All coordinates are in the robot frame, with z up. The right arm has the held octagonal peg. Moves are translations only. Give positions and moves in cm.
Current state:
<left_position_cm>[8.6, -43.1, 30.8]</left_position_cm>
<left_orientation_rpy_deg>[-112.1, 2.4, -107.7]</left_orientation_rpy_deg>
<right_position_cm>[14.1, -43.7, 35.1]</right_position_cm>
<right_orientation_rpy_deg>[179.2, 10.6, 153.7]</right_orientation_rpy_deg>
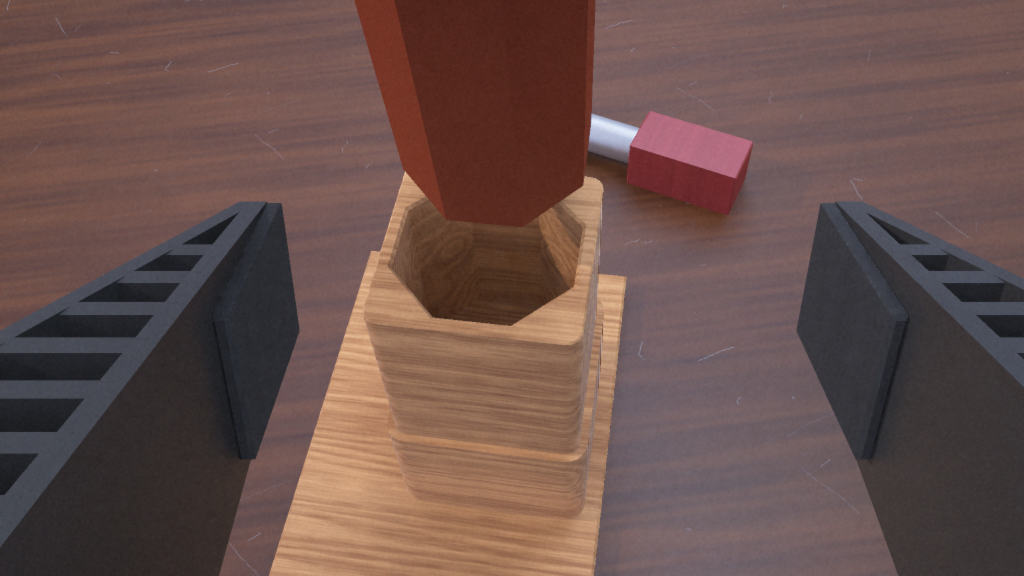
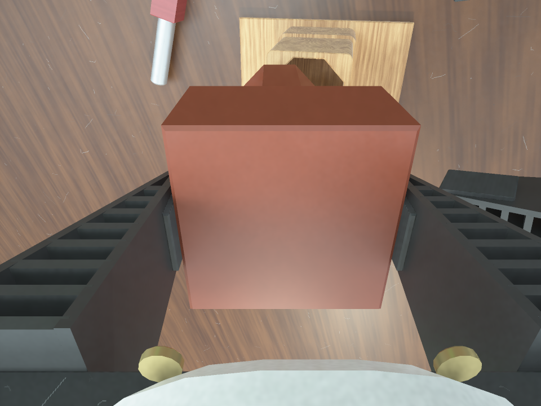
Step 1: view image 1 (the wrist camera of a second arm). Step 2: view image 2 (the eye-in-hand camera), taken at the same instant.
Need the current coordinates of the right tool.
[14.1, -43.7, 35.1]
